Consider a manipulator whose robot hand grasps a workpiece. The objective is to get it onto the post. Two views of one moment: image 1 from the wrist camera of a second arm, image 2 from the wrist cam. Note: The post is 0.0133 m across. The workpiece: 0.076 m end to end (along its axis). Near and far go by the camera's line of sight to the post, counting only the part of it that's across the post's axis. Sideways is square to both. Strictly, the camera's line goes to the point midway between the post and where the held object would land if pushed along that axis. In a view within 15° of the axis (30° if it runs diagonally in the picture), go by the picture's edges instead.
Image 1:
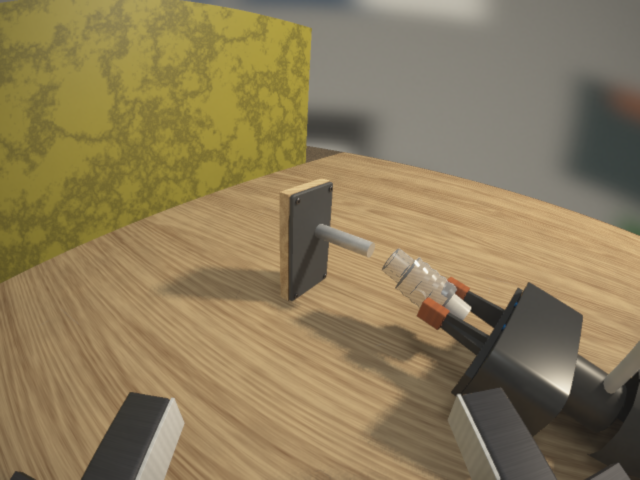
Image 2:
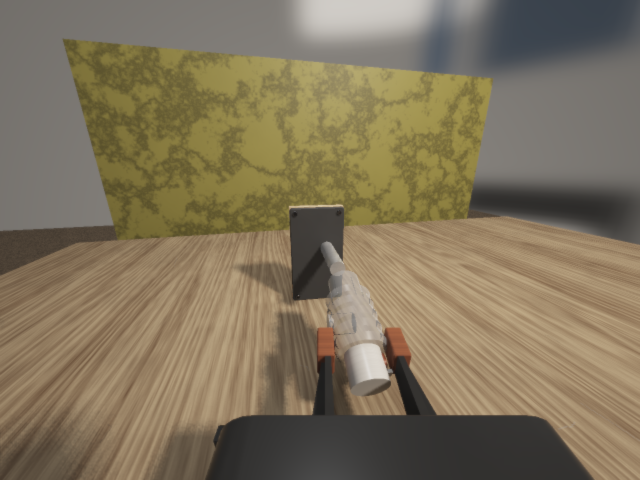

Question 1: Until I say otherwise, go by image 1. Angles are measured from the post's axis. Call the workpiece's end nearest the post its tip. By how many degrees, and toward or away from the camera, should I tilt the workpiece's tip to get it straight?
9 degrees, away from the camera.
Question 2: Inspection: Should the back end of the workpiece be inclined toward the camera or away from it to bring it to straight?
The back end should be inclined 9° toward the camera.
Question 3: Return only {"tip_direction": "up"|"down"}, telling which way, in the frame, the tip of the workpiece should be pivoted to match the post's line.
{"tip_direction": "down"}
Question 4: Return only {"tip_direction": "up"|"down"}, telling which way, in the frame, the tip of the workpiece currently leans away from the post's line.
{"tip_direction": "up"}
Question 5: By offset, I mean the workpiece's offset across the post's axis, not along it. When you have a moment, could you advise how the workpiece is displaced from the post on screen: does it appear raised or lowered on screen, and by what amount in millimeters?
Lowered, 1 mm
